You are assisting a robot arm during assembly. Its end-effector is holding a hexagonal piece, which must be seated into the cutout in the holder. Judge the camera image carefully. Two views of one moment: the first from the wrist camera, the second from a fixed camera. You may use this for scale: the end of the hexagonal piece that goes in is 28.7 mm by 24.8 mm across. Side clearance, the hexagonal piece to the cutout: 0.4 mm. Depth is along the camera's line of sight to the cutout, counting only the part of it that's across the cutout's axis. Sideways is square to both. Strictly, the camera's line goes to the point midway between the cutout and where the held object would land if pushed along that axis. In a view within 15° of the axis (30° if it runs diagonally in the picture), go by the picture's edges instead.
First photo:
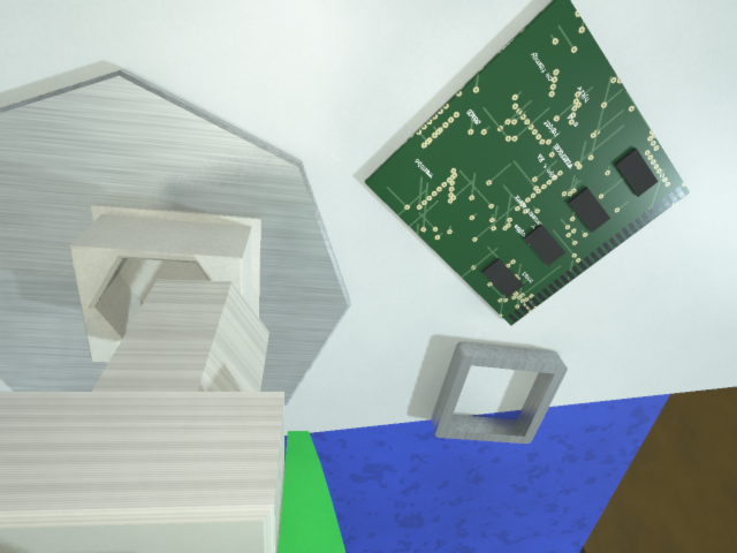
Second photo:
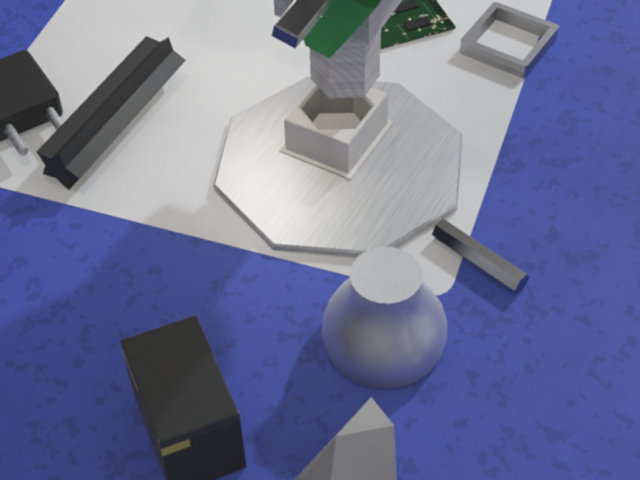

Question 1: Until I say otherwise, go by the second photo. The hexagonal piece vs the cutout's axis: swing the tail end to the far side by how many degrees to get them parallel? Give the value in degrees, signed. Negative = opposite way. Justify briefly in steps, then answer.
If it were straight, the hexagonal piece would be seen about 49° from end-on
It's seen about 49° from end-on
Its tail end leans 49 - 49 = 0°
Final answer: 0
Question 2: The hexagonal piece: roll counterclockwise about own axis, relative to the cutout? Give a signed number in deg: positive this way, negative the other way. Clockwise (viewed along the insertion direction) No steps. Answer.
+3
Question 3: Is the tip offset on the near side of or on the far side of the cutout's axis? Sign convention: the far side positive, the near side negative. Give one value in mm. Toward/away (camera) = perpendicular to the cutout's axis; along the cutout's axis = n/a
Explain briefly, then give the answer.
The second photo: tip at (345, 77), cutout at (336, 106)
The first photo: tip at (200, 331), cutout at (163, 313)
Let g be the gap along the axis, d the offset away from the second photo's camera, and s the offset to the right in the second photo
s ≈ 3.6 mm
In the second photo it looks 11.8 mm out along the axis: 0.73 g + 0.68 d = 11.8
In the first photo it looks 0.6 mm out along the axis: 0.61 g - 0.64 d + 0.46 s = 0.6
Solving: g = 7.7 mm, d = 9.0 mm
Final answer: +9.0
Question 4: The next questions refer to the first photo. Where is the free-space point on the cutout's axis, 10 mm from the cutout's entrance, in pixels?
(149, 340)
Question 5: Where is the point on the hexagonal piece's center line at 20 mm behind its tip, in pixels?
(175, 399)
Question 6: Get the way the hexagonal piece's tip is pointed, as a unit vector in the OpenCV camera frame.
[-0.09, -0.50, 0.86]
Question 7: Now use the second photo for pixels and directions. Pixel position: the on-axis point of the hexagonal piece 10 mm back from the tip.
(344, 58)
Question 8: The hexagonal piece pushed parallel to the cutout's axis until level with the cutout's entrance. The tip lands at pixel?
(345, 91)
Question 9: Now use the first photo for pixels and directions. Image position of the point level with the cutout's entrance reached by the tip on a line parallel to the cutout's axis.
(207, 310)
